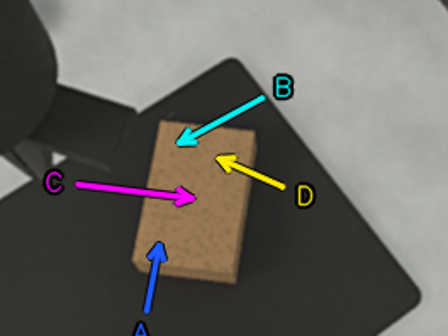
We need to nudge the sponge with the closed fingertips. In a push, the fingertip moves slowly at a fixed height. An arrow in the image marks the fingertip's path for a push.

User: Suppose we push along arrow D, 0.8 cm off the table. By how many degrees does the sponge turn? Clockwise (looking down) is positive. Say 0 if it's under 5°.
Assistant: -29
